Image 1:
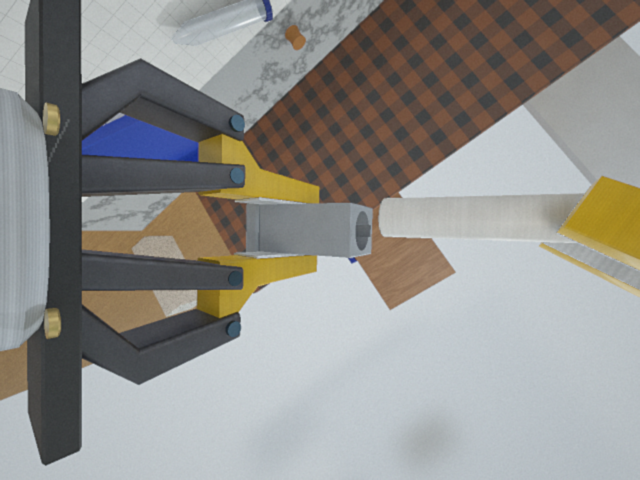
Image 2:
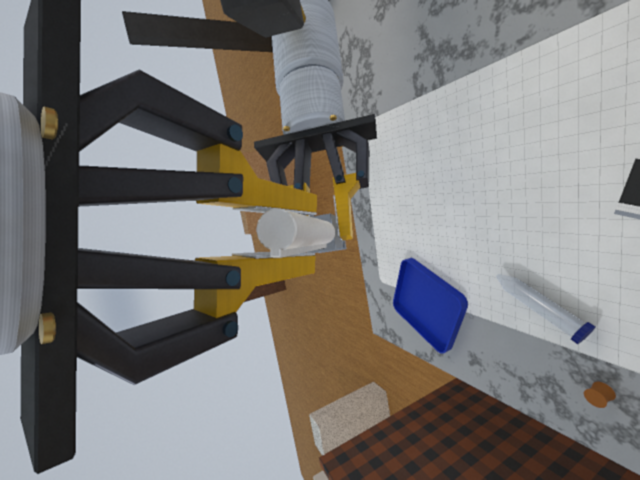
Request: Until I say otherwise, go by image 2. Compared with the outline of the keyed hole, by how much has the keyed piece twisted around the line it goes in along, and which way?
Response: Clockwise, 10°.
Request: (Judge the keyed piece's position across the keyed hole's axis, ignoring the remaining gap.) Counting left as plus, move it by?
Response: 4.8 mm
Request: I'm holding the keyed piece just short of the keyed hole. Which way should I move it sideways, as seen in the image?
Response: Left.
